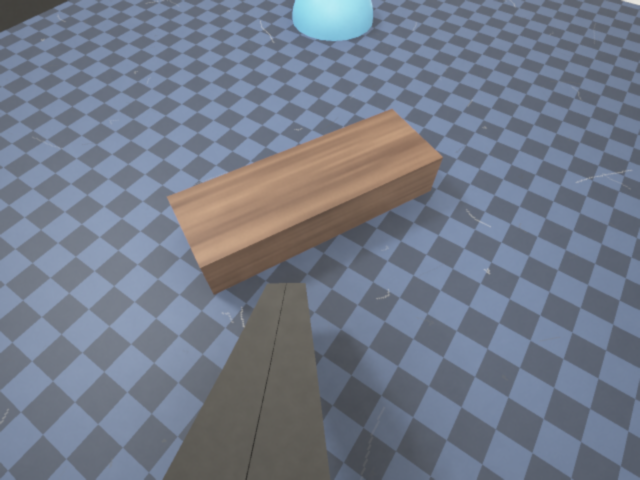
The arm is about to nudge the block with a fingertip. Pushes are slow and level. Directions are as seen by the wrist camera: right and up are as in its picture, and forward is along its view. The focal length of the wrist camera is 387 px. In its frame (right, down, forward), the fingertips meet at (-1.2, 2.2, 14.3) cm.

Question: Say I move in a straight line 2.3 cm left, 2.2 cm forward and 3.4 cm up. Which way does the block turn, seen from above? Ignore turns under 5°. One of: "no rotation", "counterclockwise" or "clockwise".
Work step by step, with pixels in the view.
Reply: The push goes from (287, 298) to (237, 210).
In the view, it goes mostly up.
The center of mass is at (310, 193). Projected to the push's height, it's at (310, 183).
The push's line passes left of the center of mass.
Pushing up, left of the center of mass, turns it clockwise.
Answer: clockwise
